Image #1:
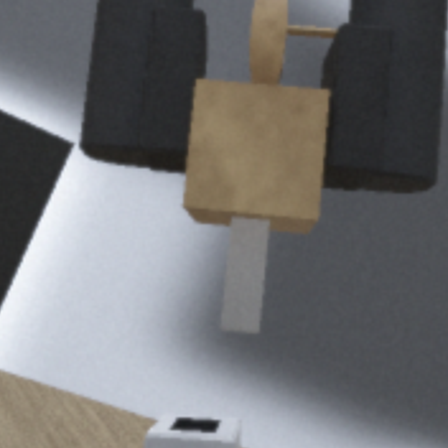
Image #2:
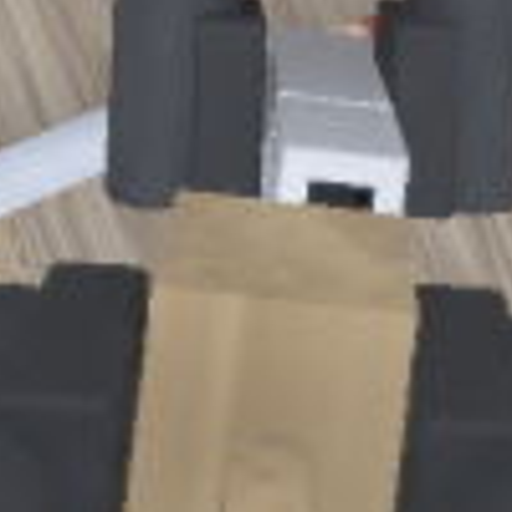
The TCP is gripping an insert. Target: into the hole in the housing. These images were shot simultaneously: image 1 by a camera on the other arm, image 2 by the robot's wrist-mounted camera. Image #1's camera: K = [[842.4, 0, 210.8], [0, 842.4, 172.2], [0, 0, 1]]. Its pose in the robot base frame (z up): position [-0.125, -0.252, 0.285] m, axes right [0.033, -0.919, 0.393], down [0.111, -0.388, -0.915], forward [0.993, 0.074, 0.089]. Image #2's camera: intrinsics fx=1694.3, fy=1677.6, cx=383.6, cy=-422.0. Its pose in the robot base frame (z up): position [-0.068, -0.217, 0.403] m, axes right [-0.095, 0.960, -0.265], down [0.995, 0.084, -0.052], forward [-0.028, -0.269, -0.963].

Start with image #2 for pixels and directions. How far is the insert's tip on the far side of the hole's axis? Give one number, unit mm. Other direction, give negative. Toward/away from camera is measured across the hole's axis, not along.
-2
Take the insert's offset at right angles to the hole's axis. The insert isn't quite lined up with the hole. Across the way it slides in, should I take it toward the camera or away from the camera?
away
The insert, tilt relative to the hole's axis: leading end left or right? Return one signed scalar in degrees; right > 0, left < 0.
+4
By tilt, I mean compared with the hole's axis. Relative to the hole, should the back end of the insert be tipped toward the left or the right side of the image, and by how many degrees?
Toward the right side, 4 degrees
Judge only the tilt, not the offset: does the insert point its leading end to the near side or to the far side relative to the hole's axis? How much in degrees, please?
near side, 1 degree
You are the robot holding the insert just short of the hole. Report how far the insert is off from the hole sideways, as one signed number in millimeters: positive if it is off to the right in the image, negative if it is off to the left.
-5 mm
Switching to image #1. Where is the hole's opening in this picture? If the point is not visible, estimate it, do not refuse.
x=195, y=424
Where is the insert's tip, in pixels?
x=240, y=330
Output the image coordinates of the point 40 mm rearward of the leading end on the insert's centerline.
x=270, y=24
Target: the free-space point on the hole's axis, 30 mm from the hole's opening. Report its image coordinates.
x=206, y=186
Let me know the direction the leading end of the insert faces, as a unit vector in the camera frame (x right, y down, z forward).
[-0.10, 0.98, -0.14]
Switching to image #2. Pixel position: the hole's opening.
x=334, y=235
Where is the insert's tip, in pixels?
x=279, y=272
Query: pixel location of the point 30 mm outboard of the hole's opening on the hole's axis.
x=362, y=402
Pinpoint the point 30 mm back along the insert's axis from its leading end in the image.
x=263, y=487
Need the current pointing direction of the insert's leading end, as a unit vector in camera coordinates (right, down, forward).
[-0.03, -0.01, 1.00]
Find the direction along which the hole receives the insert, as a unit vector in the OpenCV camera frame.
[-0.09, 0.02, 1.00]
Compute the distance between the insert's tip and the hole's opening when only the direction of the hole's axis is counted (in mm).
12 mm
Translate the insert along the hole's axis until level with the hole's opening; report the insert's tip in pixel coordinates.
x=275, y=217
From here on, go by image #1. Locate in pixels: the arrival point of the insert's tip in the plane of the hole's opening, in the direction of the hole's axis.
x=236, y=428
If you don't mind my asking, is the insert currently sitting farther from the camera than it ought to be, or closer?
closer
